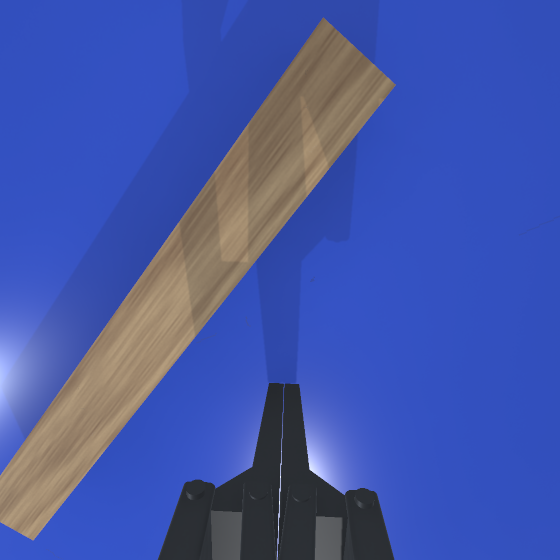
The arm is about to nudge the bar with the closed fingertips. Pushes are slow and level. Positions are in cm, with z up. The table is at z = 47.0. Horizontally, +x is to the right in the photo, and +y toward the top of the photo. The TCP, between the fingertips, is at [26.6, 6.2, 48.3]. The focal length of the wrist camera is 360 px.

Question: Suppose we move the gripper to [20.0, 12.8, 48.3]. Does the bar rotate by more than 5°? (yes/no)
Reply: yes

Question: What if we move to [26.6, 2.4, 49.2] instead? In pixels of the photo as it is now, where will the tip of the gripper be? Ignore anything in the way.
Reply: [282, 505]

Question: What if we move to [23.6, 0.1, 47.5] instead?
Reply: [218, 511]
